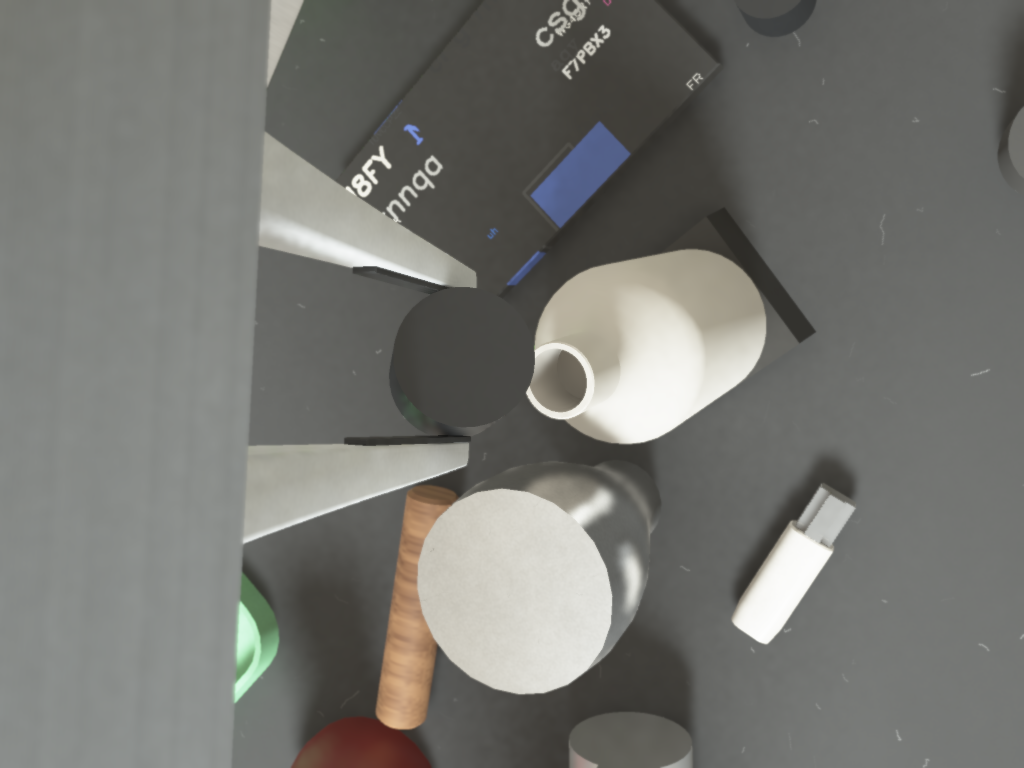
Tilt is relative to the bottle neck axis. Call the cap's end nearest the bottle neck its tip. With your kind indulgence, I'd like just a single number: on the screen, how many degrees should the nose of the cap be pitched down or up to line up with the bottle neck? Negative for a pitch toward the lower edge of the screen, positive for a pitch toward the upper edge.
+4.8°
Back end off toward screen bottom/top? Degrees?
Toward screen top, 4.8°
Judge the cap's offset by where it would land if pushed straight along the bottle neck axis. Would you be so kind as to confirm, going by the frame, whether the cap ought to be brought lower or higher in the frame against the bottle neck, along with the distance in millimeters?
Lower, 8.1 mm
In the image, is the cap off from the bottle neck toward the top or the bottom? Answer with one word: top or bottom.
top
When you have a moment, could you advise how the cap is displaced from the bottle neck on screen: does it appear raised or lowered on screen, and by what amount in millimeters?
Raised, 8.1 mm
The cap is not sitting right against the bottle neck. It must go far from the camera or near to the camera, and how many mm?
Far from the camera, by 6.7 mm.
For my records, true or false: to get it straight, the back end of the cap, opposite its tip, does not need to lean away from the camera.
False
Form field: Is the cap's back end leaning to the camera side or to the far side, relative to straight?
The back end leans 42.3° to the camera side.
